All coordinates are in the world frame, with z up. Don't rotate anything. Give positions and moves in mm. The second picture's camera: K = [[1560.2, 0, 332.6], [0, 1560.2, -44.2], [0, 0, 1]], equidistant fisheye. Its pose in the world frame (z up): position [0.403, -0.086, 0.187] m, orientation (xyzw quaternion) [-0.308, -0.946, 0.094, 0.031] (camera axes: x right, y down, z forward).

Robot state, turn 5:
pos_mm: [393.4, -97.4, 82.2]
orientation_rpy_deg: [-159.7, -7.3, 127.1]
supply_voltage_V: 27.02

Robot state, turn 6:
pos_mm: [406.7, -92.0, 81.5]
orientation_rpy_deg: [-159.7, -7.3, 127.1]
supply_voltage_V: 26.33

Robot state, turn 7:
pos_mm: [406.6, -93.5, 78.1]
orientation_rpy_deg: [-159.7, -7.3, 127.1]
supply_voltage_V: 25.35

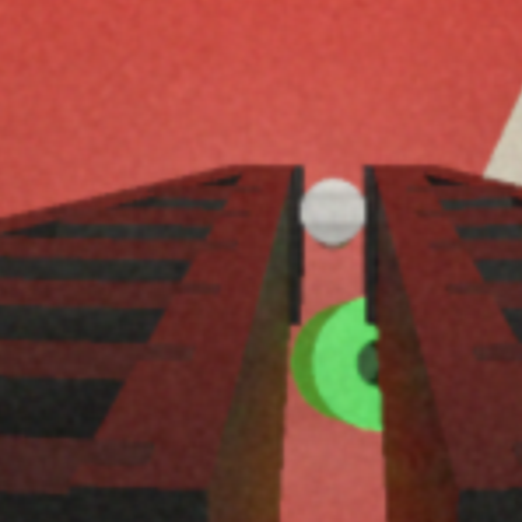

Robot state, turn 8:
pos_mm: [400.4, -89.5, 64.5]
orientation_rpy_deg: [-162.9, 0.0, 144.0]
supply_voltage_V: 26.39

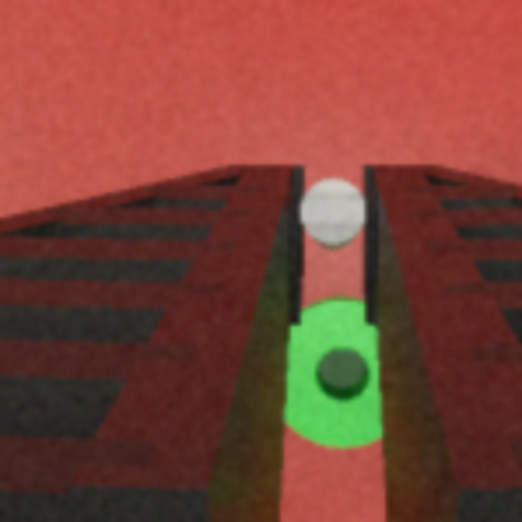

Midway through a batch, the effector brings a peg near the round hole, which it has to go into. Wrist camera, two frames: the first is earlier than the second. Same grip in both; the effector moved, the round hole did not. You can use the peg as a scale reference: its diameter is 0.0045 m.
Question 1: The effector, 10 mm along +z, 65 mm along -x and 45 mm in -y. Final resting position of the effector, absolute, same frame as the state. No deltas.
[335.4, -134.5, 74.5]

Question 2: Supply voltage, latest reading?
26.39 V

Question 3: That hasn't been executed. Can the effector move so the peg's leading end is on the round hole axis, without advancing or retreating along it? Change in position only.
[8.1, 12.9, 0.0]
